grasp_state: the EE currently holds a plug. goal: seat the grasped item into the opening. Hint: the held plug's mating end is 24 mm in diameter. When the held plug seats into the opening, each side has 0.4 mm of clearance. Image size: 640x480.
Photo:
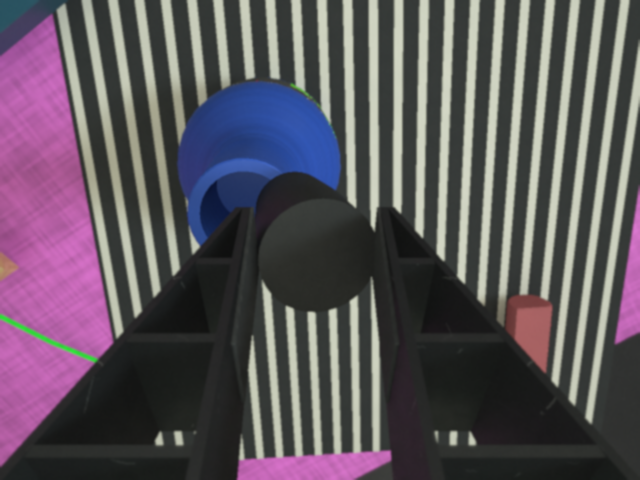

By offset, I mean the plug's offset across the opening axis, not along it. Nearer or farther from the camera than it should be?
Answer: nearer
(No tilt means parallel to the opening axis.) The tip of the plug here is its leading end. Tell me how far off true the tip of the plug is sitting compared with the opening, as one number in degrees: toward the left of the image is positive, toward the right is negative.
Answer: 9°
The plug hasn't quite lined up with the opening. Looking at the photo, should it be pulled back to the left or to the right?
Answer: It should be pulled back to the left.
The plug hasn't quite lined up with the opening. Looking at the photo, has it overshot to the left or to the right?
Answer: It has overshot to the right.
